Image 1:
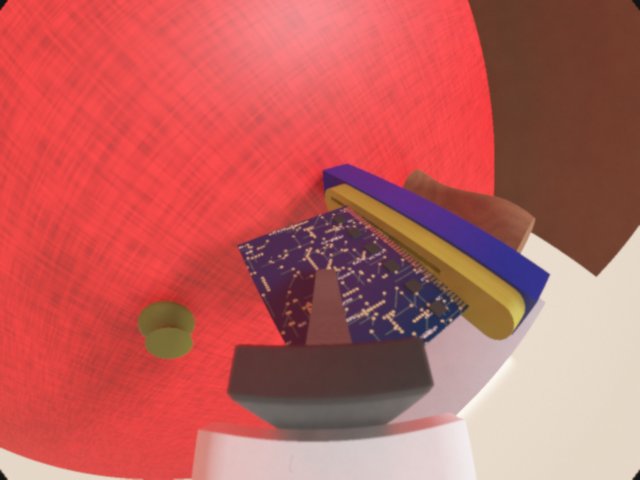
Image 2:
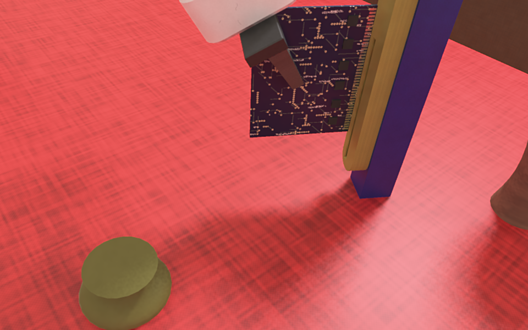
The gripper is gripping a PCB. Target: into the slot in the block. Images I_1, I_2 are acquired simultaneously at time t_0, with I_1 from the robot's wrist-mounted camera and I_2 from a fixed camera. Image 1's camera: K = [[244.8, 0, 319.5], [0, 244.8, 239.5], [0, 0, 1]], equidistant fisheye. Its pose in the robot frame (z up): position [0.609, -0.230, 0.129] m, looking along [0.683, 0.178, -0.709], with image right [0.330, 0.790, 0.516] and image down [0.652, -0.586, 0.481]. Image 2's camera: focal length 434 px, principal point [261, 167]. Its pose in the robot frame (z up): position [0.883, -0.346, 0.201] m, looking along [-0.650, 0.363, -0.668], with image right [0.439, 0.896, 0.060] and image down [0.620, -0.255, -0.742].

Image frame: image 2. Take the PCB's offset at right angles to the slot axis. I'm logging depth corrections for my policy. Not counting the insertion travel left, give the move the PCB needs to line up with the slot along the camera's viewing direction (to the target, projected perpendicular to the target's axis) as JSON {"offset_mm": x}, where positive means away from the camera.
{"offset_mm": 10.8}
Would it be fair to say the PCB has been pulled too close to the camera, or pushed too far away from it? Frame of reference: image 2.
pulled
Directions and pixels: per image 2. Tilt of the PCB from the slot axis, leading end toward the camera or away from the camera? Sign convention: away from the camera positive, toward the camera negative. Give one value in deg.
-1
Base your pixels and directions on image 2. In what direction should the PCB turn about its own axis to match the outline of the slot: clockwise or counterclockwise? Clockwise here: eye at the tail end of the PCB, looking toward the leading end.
Counterclockwise
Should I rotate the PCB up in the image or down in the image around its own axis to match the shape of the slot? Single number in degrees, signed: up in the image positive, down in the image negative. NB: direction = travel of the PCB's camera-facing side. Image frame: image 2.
+3
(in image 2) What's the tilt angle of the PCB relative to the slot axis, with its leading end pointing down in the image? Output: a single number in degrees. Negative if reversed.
-1
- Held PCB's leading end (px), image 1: [399, 247]
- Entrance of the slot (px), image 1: [374, 227]
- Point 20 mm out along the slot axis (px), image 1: [344, 240]
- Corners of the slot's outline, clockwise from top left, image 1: [330, 196], [437, 269], [436, 273], [330, 199]
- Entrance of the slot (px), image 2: [358, 105]
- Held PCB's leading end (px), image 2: [360, 75]
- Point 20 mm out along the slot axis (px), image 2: [328, 106]
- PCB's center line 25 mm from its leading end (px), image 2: [321, 77]
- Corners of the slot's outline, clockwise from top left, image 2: [373, 40], [374, 42], [345, 157], [344, 155]
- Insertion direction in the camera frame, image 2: [0.99, -0.06, 0.15]
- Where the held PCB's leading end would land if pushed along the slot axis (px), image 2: [364, 75]
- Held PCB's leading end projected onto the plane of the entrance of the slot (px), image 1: [402, 245]
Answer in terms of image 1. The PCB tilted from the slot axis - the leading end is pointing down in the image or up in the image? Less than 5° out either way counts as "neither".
neither
